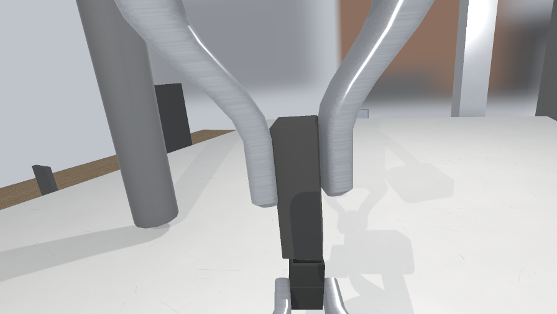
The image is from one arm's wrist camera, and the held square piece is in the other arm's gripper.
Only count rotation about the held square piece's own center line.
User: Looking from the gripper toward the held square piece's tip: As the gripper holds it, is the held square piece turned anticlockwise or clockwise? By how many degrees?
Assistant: 19 deg clockwise
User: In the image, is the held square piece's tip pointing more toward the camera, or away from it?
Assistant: Away
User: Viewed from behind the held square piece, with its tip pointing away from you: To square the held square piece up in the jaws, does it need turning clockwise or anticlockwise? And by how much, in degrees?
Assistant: 19 deg anticlockwise
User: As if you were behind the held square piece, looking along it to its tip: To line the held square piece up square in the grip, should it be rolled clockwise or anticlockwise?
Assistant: Anticlockwise
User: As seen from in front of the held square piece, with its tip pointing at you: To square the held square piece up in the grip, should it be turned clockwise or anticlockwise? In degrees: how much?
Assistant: 19 deg clockwise
